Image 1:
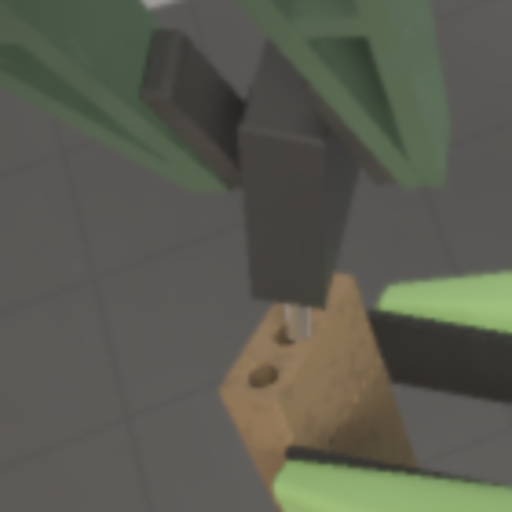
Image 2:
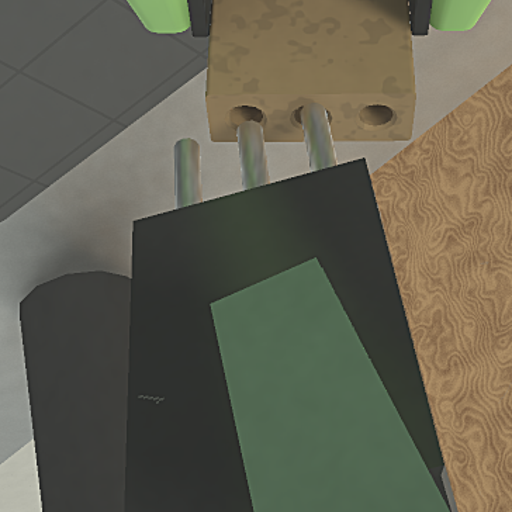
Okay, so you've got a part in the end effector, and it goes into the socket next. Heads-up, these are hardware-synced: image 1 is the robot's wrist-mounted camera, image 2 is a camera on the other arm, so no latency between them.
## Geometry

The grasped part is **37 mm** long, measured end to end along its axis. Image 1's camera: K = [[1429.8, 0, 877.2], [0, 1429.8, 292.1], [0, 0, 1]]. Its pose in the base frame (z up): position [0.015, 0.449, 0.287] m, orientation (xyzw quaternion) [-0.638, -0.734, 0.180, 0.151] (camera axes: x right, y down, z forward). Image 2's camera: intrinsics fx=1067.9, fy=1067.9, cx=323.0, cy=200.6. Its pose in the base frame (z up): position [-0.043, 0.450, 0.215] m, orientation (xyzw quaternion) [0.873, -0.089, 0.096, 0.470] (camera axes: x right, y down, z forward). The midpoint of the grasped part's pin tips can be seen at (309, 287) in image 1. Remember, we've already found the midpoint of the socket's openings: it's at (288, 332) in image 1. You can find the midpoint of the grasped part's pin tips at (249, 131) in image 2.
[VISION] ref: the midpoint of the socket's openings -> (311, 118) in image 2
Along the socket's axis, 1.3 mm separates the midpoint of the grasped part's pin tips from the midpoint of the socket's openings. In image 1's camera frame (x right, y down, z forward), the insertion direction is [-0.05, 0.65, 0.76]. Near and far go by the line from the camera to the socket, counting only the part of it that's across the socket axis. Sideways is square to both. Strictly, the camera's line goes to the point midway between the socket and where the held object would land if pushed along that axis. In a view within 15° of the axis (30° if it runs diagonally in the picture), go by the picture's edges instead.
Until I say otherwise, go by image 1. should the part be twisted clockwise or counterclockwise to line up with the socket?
clockwise
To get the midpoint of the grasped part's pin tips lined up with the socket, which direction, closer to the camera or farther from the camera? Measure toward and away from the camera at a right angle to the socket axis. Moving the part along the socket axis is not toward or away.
closer
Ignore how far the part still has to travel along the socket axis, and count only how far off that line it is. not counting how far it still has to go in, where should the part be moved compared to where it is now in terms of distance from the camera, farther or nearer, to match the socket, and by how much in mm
nearer, 3 mm
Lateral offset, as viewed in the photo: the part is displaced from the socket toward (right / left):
Right
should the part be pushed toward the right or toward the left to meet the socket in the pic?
toward the left
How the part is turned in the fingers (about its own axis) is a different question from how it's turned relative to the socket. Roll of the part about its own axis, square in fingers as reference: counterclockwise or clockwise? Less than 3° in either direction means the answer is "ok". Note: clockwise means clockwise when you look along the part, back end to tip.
ok
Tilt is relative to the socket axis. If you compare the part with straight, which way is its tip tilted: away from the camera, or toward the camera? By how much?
Away from the camera, 16 degrees
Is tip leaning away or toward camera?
away
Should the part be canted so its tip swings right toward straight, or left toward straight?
Right
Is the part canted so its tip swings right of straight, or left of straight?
Left
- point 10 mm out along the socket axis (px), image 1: (259, 262)
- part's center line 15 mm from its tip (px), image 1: (308, 204)
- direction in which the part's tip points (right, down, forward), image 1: [-0.32, 0.48, 0.82]
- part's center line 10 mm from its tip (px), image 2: (259, 211)
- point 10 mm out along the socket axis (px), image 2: (311, 226)
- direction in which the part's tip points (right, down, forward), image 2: [-0.12, -0.61, 0.78]
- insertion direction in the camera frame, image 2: [-0.01, -0.83, 0.56]
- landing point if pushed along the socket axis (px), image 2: (250, 117)
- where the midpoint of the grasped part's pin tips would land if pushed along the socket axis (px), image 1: (313, 296)
